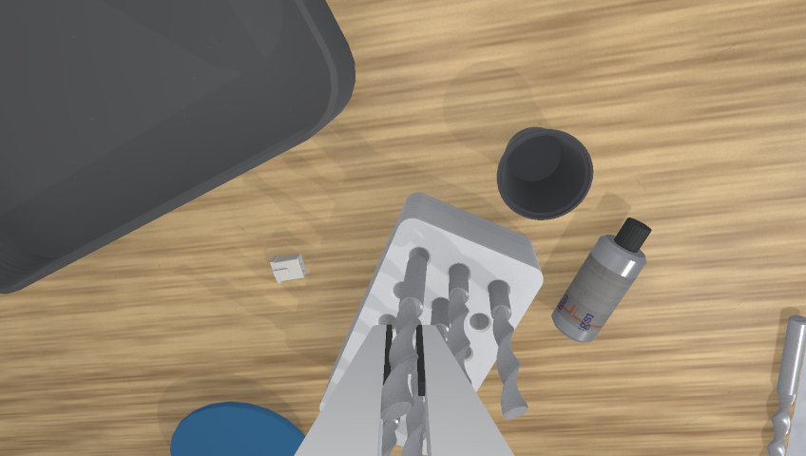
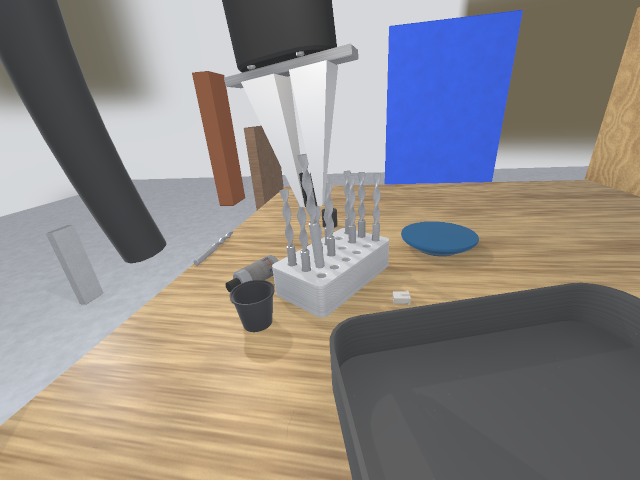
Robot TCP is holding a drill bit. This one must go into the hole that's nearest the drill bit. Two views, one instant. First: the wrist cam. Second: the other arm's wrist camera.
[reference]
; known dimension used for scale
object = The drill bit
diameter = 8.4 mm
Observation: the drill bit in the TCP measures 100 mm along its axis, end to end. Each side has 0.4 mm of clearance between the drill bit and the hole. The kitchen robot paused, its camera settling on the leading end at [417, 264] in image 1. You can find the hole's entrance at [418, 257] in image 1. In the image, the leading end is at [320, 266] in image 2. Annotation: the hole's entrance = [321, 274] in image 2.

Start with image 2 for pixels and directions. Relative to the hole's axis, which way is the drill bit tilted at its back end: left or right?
left

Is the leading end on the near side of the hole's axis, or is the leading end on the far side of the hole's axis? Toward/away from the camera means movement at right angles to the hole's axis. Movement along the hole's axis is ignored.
near side

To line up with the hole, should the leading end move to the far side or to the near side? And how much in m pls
far side, 0.002 m

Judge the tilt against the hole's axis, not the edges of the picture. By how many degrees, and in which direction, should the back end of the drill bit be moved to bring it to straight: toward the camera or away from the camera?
6.7°, away from the camera

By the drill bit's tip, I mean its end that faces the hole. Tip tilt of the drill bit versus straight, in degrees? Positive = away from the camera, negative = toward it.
+6.7°
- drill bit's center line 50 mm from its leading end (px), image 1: [409, 315]
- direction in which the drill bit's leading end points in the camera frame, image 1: [0.07, -0.27, 0.96]
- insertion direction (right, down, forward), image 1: [0.10, -0.39, 0.91]
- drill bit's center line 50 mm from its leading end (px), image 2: [312, 216]
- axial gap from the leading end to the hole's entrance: 0.010 m
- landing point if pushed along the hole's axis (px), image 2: [320, 275]
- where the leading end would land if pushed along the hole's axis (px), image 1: [418, 253]
